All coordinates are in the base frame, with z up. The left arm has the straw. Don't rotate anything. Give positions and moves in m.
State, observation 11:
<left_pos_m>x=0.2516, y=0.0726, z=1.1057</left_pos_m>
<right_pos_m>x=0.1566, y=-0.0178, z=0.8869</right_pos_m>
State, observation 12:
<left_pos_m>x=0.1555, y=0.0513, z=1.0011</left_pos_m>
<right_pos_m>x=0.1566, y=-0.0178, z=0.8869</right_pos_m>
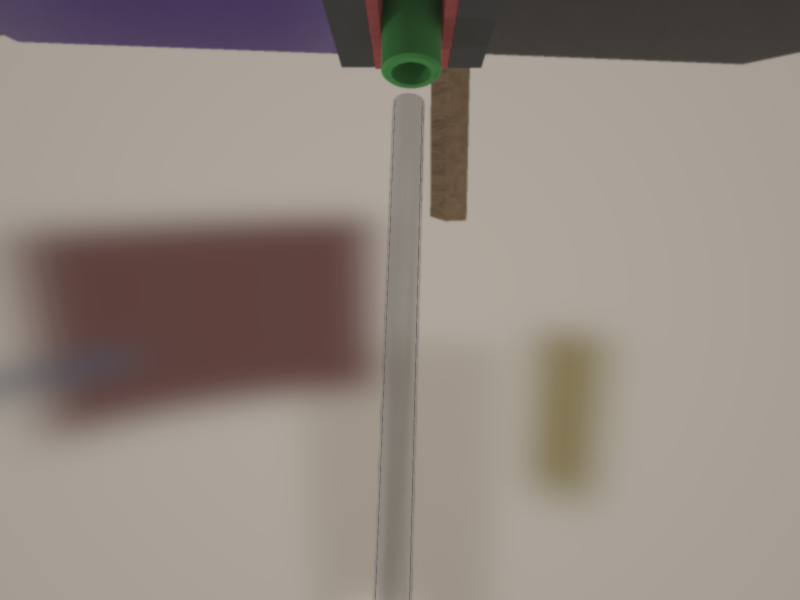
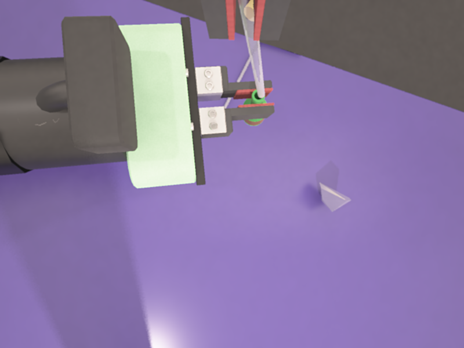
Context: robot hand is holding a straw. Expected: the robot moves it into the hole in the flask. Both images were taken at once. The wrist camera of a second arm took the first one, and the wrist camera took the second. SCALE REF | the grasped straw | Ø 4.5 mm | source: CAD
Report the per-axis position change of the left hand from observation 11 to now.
x=-0.0961, y=-0.0213, z=-0.1046
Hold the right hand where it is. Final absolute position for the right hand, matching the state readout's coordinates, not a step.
x=0.1566, y=-0.0178, z=0.8869
